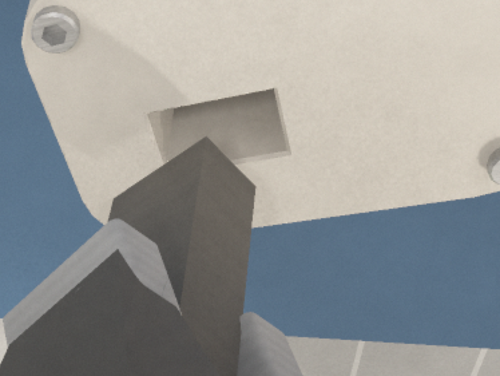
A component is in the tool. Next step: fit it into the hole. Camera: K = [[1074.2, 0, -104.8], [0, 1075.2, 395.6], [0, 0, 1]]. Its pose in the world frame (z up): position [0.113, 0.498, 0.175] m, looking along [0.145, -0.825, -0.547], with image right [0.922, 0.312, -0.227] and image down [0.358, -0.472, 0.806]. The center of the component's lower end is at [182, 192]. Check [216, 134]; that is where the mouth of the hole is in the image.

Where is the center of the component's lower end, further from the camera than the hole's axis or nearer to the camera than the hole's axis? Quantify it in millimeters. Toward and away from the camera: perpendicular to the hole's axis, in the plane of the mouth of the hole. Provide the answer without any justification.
further, 2.4 mm

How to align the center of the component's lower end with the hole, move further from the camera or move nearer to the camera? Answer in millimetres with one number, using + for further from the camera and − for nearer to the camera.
-2.4

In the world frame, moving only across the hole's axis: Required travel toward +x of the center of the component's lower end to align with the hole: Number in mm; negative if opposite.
1.9
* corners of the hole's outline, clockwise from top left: [146, 115], [273, 90], [287, 153], [165, 173]

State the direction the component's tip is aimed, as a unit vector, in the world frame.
[0.08, -0.09, -0.99]

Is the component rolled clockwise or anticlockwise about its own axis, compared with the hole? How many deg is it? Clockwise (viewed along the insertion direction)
anticlockwise, 27 degrees

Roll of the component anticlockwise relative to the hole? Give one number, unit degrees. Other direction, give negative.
27
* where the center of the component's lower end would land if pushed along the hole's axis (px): [187, 148]

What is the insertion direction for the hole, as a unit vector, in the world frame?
[0.00, 0.00, -1.00]
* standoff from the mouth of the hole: 8.1 mm

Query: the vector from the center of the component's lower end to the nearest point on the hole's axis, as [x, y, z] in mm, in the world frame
[1.9, 3.7, 0.0]

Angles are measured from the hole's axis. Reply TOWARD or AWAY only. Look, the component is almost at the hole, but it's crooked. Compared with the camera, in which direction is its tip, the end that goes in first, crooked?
AWAY

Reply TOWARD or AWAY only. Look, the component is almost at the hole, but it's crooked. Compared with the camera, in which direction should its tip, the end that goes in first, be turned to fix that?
TOWARD
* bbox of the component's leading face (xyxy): [113, 136, 255, 243]

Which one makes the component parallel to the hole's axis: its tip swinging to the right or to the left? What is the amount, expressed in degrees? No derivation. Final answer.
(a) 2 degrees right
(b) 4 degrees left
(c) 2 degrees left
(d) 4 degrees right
c

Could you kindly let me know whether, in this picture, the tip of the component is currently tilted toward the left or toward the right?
The tip is tilted toward the right.
